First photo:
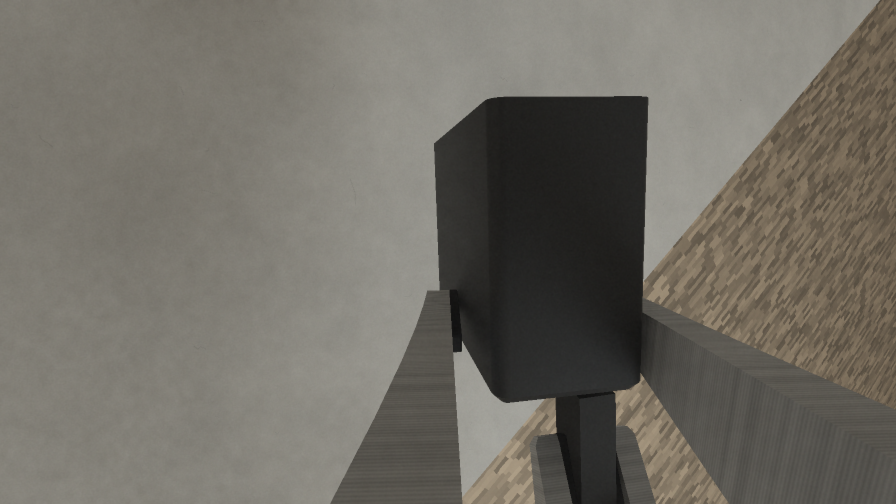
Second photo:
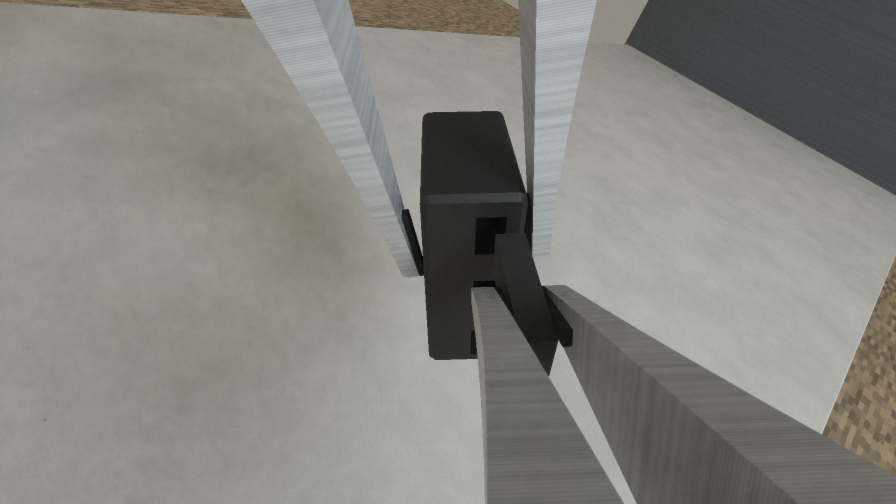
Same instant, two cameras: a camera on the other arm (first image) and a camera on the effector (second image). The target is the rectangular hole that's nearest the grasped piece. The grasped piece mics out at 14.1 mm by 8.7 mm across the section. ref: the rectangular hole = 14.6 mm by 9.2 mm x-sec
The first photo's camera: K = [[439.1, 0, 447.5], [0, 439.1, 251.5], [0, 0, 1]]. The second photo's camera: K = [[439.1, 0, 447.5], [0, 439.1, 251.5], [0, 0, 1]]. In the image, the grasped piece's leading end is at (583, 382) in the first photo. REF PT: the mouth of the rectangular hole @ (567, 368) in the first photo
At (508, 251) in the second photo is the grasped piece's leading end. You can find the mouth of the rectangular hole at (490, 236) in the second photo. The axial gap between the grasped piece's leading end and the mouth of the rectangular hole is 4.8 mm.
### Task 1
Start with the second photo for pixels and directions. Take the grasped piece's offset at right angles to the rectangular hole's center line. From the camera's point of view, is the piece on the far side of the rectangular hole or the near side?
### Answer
The far side
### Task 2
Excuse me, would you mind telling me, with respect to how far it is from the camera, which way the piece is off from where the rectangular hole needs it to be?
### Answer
Too far from the camera
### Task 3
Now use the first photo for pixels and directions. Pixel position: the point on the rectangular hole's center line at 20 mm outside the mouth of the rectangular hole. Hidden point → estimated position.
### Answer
(566, 448)
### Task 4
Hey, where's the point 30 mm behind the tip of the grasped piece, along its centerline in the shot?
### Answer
(585, 494)
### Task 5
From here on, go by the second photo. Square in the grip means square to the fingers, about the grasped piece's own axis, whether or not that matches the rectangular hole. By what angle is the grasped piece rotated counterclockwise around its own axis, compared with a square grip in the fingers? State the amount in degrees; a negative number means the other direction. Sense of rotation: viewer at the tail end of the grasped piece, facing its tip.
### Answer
0
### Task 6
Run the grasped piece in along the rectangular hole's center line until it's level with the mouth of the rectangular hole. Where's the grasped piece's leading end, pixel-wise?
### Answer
(506, 241)
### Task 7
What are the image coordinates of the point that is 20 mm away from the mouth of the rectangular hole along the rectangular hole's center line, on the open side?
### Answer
(497, 283)
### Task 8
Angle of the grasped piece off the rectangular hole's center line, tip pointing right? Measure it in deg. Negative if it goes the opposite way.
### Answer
-2
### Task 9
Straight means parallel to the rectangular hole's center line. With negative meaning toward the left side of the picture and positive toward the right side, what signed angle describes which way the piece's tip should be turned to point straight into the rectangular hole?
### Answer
+2°
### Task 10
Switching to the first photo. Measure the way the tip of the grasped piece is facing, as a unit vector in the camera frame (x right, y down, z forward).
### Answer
[-0.06, -0.99, -0.15]
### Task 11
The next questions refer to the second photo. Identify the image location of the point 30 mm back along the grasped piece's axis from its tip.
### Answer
(528, 331)
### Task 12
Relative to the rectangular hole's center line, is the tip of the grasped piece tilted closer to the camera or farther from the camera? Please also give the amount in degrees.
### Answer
closer, 1°
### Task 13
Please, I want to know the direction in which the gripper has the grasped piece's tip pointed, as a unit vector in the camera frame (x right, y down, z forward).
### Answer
[-0.06, -0.66, 0.75]
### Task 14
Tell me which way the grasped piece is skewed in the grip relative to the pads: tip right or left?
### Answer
left
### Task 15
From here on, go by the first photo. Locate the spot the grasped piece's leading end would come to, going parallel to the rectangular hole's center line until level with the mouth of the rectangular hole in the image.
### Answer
(583, 363)
